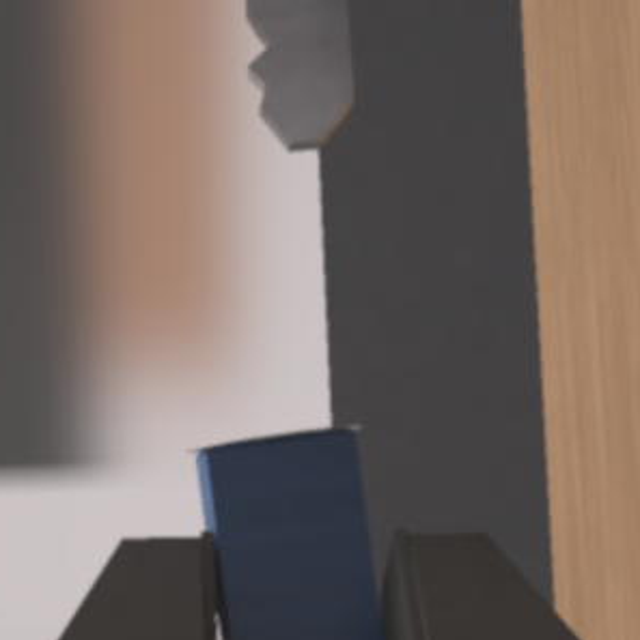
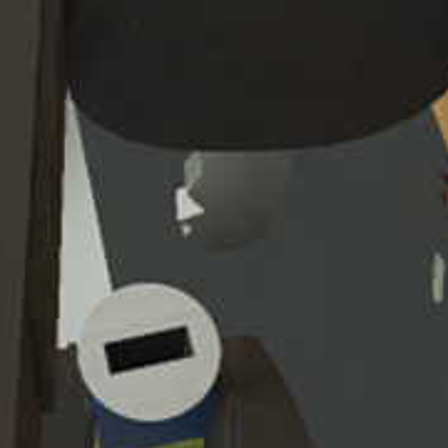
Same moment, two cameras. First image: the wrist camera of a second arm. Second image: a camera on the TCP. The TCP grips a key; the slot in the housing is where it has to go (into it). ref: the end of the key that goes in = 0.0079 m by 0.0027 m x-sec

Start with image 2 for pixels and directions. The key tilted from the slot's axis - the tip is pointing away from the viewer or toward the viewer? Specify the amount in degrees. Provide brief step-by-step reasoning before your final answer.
Tip at [216, 237]
30 mm back along its center line: [264, 46]
If it were straight, that would be at [239, 43]
The difference has a component of 0.3 px toward the viewer
At about 11.93 px/mm, that's 0.3 / 11.93 = 0.0 mm
Its rear end leans asin(0.0 / 30) = 0° that way
Answer: 0°
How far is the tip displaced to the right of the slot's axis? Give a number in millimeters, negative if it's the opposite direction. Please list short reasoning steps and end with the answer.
Tip at [216, 237], slot at [148, 350]
Gap along the axis ≈ 22.3 mm
Pushed straight in, it lands at [204, 339]
Its miss has a component of 54.5 px to the right
Scale that way ≈ 10.22 px/mm
Offset = 54.5 / 10.22 = 5.3 mm
Answer: 5.3
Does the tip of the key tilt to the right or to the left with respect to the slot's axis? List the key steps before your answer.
Tip at [216, 237]
30 mm back along its center line: [264, 46]
If it were straight, that would be at [239, 43]
The difference has a component of 25.1 px to the right
At about 14.4 px/mm, that's 25.1 / 14.4 = 1.7 mm
Its rear end leans asin(1.7 / 30) = 3° that way, so its tip points to the left
Answer: Left
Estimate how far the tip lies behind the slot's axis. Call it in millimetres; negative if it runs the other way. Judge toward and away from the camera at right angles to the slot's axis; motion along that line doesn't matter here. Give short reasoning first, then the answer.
Image 2: tip at [216, 237], slot at [148, 350]
Image 1: tip at [304, 146], slot at [272, 439]
Let g be the gap along the axis, d the offset away from image 2's camera, and s the offset to the right in image 2
s ≈ 5.3 mm
In image 2 it looks 9.6 mm out along the axis: 0.37 g + 0.93 d - 0.04 s = 9.6
In image 1 it looks 22.2 mm out along the axis: 1.0 g - 0.05 d + 0.01 s = 22.2
Solving: g = 22.2 mm, d = 1.7 mm
Answer: 1.7
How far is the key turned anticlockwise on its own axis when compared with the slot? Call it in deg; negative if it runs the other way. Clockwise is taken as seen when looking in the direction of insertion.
-10
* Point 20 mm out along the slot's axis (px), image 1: [237, 183]
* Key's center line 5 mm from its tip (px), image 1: [299, 81]
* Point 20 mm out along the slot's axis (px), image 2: [152, 260]
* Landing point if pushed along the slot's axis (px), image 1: [342, 430]
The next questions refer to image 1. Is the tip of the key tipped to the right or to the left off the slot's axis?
Left
